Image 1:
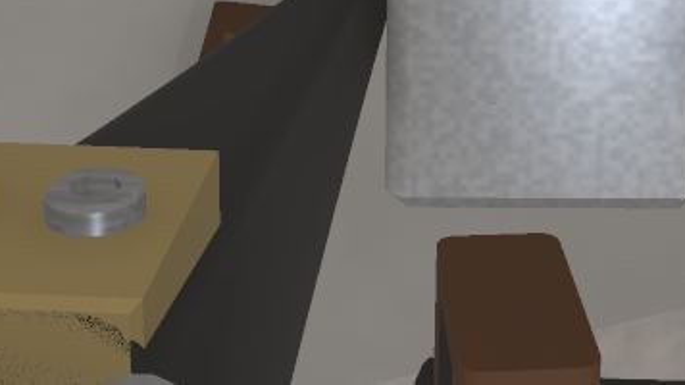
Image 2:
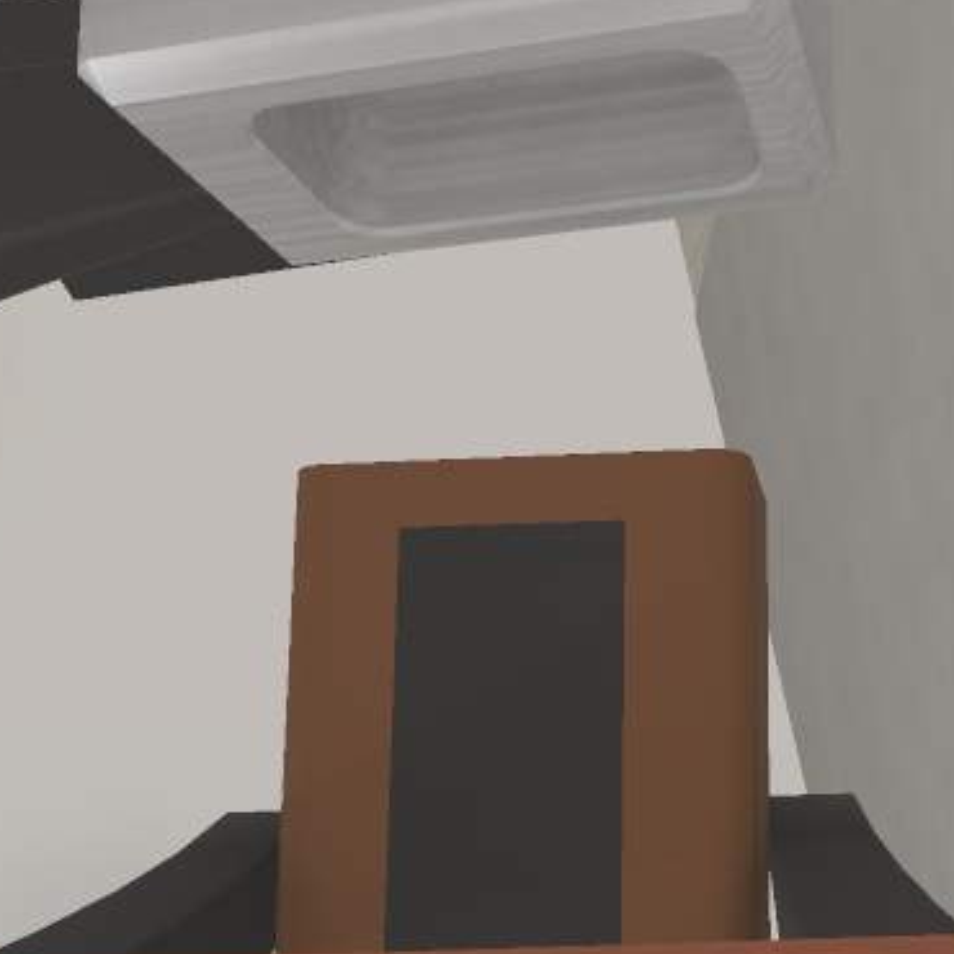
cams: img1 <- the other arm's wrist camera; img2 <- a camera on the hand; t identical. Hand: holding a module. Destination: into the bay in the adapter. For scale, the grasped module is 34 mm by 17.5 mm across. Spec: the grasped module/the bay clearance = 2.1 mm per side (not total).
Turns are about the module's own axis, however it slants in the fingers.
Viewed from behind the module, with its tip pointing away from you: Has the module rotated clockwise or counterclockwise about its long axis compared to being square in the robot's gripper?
counterclockwise

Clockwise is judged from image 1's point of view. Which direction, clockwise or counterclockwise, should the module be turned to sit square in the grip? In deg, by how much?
counterclockwise, 7.7°
